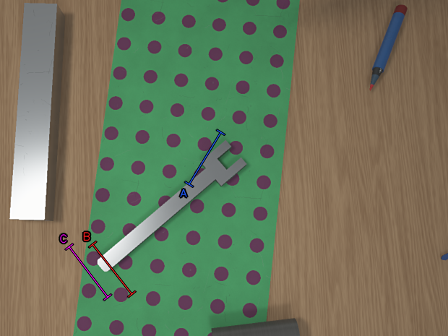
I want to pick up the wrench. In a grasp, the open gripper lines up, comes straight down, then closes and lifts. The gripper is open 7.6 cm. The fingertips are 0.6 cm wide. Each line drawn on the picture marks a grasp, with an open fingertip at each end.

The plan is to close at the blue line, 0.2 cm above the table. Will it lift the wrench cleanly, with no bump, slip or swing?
No.
